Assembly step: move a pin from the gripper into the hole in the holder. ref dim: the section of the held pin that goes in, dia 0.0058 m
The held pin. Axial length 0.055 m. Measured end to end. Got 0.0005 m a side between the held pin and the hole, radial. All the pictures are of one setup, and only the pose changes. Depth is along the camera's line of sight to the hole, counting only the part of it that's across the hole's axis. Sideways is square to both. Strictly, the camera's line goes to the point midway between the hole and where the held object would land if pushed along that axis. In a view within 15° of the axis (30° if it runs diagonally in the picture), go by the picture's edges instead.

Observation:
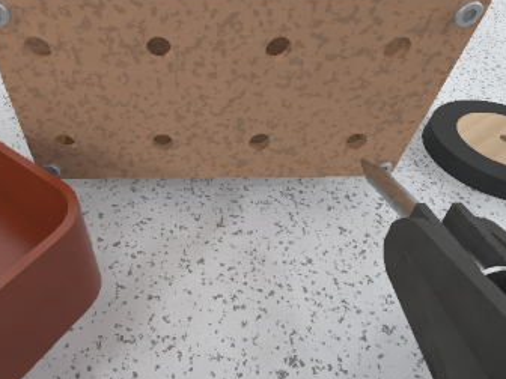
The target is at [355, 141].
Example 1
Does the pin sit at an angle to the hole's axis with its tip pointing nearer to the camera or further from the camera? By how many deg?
10.1° further
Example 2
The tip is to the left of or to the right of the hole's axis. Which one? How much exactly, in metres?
0.0011 m left
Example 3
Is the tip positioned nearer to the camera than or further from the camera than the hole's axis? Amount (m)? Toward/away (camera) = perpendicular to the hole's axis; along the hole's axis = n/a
0.0012 m further
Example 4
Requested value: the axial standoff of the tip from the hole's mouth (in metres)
0.0071

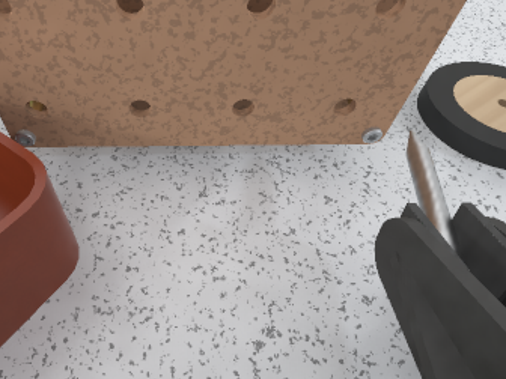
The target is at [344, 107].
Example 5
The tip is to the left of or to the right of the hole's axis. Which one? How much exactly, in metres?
0.0130 m right
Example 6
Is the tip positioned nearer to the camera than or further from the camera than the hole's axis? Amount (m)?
0.0108 m further
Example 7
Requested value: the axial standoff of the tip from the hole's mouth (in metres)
0.0107

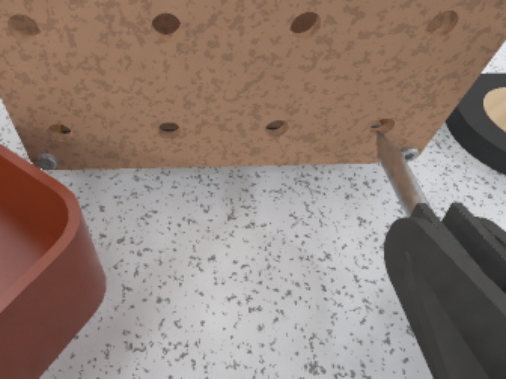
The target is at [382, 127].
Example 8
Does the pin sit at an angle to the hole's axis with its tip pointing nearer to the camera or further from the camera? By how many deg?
0.0°
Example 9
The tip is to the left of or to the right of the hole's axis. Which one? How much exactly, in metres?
0.0016 m left
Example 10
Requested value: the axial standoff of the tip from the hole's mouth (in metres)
0.0013

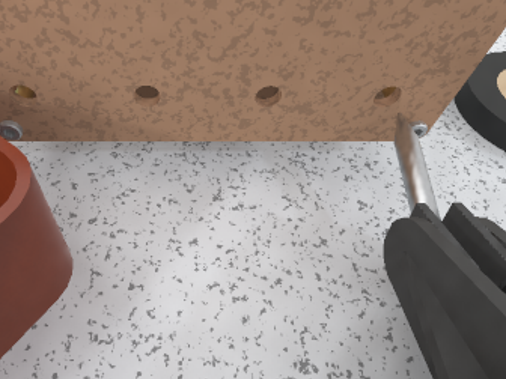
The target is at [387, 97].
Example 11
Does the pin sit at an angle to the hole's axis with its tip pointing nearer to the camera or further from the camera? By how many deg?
10.3° nearer
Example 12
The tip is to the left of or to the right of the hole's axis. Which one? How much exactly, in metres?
0.0006 m right
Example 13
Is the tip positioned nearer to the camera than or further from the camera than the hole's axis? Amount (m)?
0.0077 m further
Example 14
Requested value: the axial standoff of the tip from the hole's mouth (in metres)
0.0003

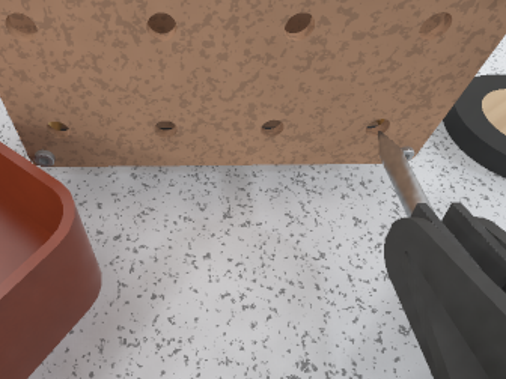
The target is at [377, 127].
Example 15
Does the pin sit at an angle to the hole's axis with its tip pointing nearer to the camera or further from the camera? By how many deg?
0.0°
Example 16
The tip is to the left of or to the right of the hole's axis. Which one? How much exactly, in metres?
0.0000 m
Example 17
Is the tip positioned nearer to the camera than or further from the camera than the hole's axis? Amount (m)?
0.0000 m
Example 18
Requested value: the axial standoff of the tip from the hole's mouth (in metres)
0.0017

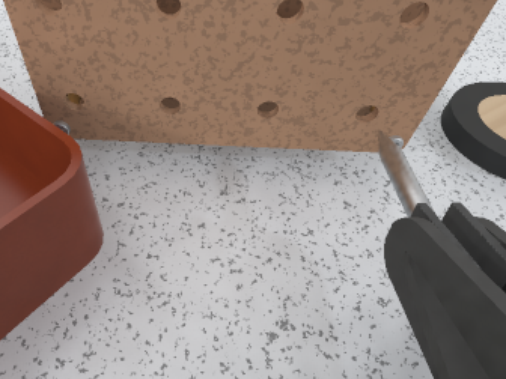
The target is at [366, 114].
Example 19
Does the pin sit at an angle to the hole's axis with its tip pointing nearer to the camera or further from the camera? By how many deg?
5.0° nearer
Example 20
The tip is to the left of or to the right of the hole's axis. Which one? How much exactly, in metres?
0.0013 m right
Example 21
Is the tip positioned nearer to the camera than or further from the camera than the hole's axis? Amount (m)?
0.0021 m nearer
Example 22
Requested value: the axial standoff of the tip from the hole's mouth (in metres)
0.0113

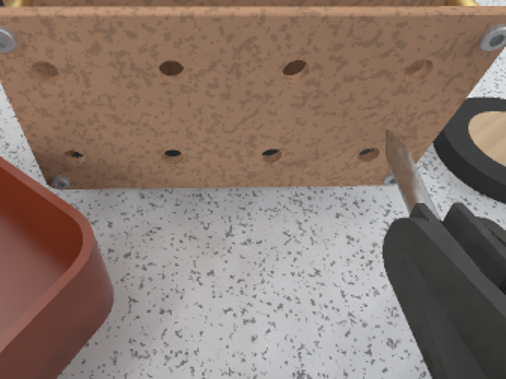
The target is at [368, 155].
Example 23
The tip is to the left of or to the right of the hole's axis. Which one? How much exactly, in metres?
0.0076 m right
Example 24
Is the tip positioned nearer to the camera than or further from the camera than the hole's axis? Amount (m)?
0.0098 m nearer
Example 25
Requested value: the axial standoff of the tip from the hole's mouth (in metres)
0.0015

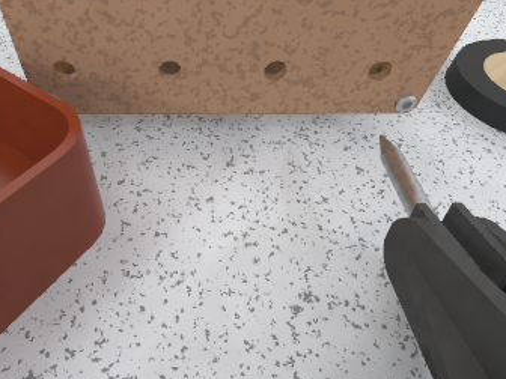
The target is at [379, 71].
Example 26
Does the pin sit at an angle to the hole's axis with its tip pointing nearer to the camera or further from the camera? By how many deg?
2.2° further
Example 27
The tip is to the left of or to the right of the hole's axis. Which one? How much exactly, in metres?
0.0079 m left
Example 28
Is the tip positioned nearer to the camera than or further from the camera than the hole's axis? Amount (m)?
0.0089 m further
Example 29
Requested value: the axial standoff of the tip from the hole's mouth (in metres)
0.0157
